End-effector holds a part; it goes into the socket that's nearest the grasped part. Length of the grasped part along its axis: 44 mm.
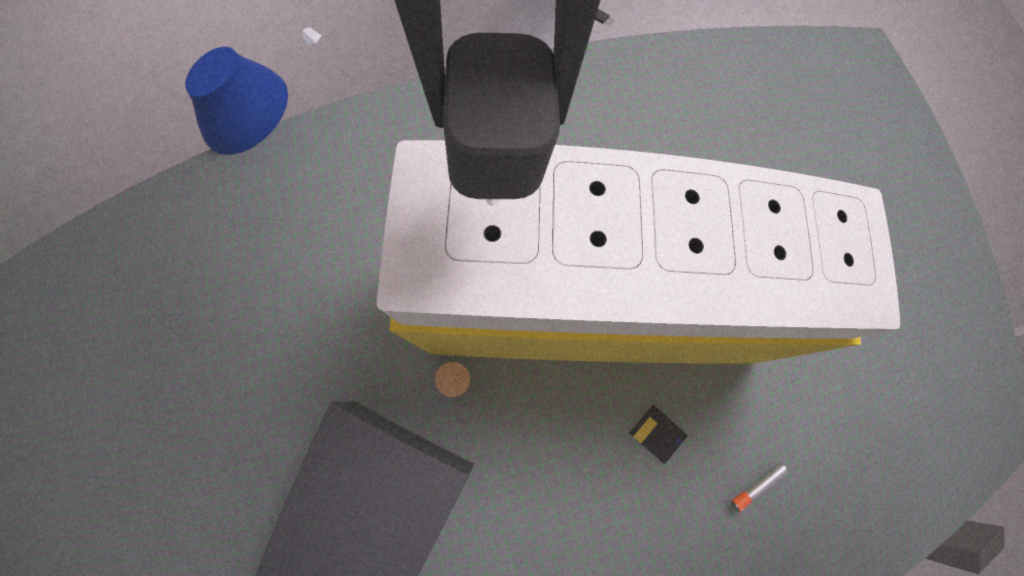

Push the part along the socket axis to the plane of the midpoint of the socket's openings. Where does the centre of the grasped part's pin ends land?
[494, 202]
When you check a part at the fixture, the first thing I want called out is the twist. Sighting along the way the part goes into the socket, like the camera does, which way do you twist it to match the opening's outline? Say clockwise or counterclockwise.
clockwise
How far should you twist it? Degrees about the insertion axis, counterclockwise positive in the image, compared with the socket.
-4
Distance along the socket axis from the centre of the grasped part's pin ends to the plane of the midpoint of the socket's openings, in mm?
24.9 mm
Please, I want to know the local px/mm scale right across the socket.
2.9
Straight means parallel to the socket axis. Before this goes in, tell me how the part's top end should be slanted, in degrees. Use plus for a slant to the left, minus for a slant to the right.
+4°
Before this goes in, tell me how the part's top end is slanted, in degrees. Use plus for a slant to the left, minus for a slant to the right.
-4°
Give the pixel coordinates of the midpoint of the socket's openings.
[493, 207]
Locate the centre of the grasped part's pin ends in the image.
[492, 170]
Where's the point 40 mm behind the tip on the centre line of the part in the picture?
[500, 95]
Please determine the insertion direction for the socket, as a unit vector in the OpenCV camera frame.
[-0.01, 0.21, 0.98]
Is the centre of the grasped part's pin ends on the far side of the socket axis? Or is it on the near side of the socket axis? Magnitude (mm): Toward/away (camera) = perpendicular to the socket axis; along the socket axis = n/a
Far side, 1.8 mm
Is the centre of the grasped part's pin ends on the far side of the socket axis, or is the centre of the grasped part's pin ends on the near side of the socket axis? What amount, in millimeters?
Far side, 1.8 mm
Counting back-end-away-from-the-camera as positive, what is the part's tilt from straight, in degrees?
-2 degrees
